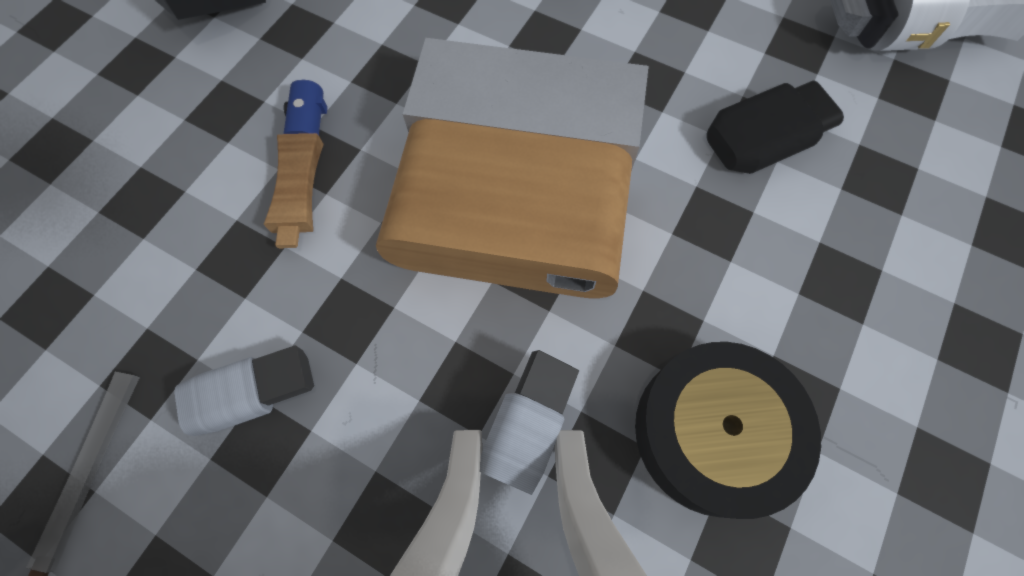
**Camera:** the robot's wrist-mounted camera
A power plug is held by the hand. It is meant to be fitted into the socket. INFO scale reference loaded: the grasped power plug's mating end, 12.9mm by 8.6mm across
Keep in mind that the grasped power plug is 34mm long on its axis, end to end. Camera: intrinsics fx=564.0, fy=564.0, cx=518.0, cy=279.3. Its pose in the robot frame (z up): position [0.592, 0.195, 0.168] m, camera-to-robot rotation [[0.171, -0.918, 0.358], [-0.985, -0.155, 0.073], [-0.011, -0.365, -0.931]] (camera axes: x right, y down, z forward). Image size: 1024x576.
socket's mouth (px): (570, 283)
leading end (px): (553, 360)
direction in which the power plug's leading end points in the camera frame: [0.39, -0.87, 0.31]
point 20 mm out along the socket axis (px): (560, 348)
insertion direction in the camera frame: [0.17, -0.92, 0.36]
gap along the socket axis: 24.7 mm
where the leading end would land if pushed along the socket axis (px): (566, 278)
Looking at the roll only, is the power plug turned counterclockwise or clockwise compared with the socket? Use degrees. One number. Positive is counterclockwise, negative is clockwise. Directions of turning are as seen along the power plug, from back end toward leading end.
-21
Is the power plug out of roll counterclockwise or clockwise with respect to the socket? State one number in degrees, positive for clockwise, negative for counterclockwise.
+21
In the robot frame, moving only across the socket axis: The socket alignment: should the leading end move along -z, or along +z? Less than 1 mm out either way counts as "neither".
-z
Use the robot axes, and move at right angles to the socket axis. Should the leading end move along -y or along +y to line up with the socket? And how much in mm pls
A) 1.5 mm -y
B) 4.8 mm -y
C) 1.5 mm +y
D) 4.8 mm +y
A
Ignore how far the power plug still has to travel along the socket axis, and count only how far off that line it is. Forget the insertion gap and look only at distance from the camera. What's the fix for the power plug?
Move it away from the camera.
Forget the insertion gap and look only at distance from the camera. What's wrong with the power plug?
Too close to the camera.
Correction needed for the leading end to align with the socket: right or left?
right
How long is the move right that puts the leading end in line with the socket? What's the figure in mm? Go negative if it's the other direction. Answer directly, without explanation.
+1.5
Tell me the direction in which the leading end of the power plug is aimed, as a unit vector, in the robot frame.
[0.97, -0.23, 0.02]
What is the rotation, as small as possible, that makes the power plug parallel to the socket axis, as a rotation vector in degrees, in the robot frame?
[0, 1, 13]
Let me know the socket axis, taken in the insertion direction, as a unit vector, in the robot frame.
[1.00, 0.00, 0.00]
